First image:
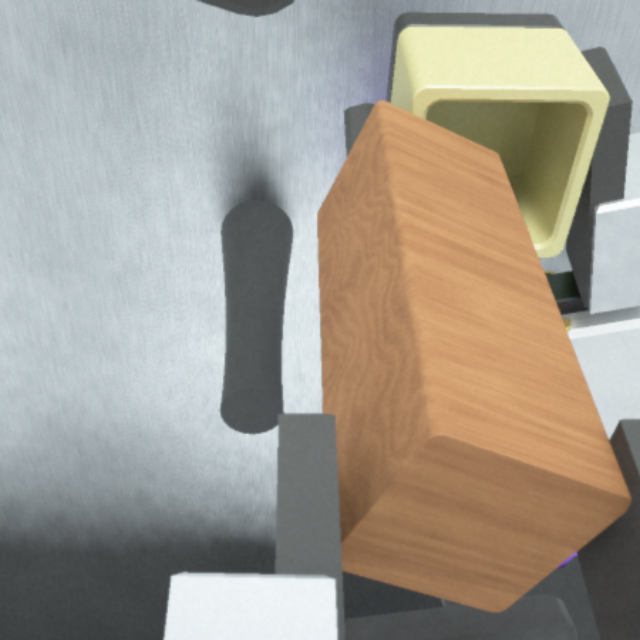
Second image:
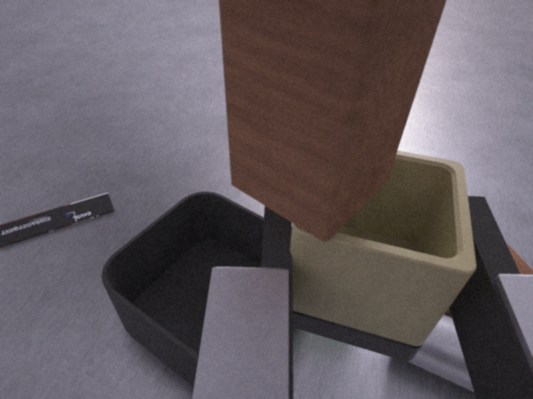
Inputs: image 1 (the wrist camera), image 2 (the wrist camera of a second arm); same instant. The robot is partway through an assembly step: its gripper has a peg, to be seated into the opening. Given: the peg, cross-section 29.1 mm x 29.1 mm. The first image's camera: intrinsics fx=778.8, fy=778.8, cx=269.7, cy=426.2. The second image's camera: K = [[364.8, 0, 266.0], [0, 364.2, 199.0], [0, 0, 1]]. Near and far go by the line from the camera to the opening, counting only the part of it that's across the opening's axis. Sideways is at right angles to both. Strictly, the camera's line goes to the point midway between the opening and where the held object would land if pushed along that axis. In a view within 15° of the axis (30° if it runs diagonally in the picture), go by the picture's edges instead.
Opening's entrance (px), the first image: [493, 179]
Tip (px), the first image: [405, 187]
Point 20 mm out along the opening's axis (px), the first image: [511, 229]
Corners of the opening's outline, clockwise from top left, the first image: [428, 102], [592, 104], [550, 246], [407, 244]
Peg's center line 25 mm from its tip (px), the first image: [417, 252]
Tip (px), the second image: [310, 180]
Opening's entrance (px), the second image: [386, 192]
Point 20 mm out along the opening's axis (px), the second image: [409, 121]
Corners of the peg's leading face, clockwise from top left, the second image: [228, 183], [299, 134], [390, 177], [326, 243]
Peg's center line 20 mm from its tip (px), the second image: [320, 109]
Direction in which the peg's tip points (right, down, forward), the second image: [-0.02, 0.72, 0.69]
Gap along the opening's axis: 0.4 mm
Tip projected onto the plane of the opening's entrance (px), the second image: [310, 181]
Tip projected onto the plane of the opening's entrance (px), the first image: [405, 186]
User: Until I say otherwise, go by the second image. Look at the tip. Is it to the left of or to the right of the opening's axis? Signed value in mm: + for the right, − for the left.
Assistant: -18.5
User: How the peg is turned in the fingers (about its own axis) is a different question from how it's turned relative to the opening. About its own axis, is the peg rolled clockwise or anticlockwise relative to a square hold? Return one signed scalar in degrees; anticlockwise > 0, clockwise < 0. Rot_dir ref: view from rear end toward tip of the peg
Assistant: -23.1
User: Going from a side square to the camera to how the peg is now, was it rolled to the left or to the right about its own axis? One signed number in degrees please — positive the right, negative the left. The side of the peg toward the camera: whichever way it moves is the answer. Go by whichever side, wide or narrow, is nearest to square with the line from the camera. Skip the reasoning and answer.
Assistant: -31.0
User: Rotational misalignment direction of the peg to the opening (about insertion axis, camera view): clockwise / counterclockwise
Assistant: clockwise
